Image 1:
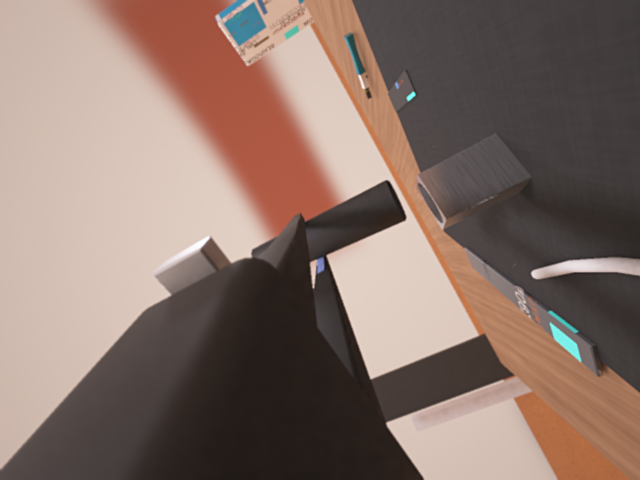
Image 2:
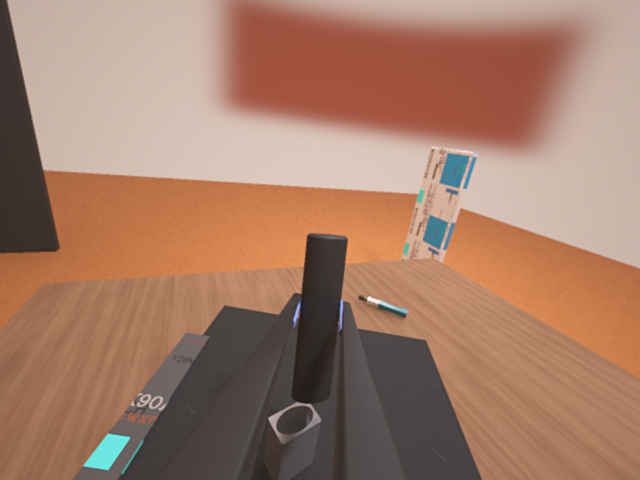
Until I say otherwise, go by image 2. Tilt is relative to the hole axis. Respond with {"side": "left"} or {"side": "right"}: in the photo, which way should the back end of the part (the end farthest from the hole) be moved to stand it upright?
{"side": "right"}

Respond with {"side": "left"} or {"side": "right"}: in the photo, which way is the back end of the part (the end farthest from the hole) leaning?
{"side": "left"}

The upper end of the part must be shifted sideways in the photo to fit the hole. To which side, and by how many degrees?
Right, 3°

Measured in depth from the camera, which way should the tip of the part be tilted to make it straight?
Away from the camera

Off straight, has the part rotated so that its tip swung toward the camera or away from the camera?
Toward the camera

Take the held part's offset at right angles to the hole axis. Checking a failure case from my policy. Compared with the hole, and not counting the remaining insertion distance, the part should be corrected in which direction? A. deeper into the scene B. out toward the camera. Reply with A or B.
B

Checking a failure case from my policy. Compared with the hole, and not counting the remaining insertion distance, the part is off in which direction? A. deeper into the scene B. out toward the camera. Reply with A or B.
A

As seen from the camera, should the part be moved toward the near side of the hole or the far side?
near

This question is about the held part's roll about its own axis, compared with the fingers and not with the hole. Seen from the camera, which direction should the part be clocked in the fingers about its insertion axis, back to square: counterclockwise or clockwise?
clockwise

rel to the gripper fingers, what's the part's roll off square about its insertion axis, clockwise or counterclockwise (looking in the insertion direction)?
counterclockwise

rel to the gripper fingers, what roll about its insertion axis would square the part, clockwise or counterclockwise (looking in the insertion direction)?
clockwise

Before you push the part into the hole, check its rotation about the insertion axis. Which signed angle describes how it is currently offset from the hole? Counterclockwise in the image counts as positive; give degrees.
-22°

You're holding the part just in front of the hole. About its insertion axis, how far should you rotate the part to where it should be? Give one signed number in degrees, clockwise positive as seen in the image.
-22°

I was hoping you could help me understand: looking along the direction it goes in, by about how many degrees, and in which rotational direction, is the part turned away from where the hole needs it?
22° clockwise

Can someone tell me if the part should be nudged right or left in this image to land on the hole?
It should be nudged left.
